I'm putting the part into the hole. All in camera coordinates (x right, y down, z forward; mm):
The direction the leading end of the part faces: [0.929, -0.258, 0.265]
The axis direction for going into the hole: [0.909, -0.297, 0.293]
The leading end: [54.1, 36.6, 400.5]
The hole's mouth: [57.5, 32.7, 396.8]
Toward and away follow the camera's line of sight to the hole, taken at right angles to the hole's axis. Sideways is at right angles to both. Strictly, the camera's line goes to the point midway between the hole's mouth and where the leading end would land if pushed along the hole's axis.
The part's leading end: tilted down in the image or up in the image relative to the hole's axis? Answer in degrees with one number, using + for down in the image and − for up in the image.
2.7
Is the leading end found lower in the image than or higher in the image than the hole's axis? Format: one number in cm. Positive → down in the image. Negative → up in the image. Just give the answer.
0.19
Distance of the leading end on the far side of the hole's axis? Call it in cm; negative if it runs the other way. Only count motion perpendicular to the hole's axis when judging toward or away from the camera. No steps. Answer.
0.52
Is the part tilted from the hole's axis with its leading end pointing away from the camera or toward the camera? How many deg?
Toward, 1.3 deg
